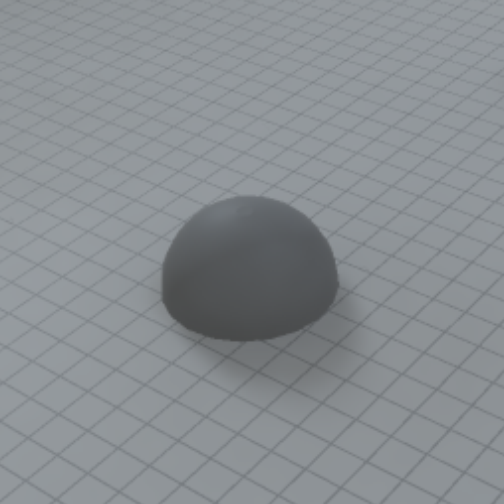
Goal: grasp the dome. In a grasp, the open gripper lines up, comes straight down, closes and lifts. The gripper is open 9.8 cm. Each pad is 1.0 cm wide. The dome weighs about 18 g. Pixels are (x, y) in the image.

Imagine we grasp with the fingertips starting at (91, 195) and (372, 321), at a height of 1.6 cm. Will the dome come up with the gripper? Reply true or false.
false
